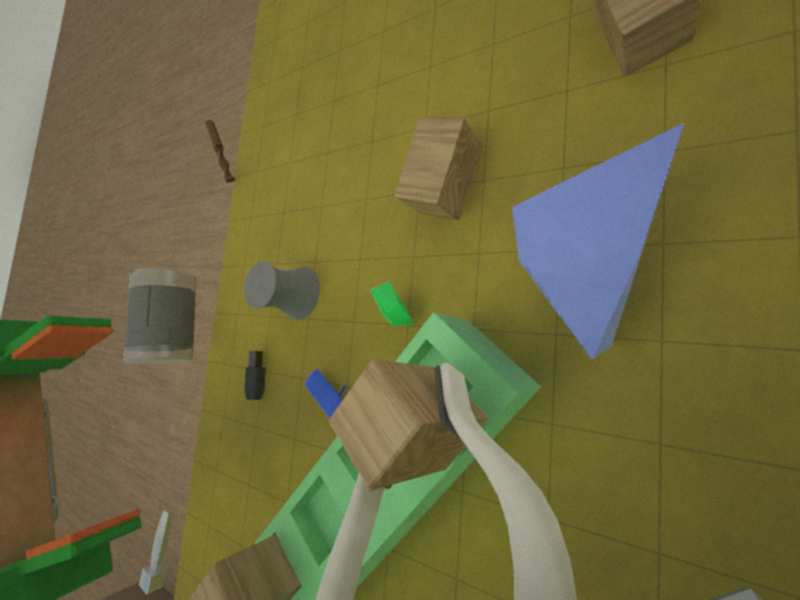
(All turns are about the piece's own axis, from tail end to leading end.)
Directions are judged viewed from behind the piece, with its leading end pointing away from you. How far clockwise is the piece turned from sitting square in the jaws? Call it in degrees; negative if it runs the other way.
-15
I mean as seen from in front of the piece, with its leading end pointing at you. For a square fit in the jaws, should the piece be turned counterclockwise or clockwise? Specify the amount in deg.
Counterclockwise, 15 degrees
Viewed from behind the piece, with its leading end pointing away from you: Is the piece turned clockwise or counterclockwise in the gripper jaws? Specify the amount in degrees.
Counterclockwise, 15 degrees
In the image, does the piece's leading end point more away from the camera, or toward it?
Away
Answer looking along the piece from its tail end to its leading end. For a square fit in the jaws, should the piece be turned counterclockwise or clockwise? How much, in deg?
Clockwise, 15 degrees
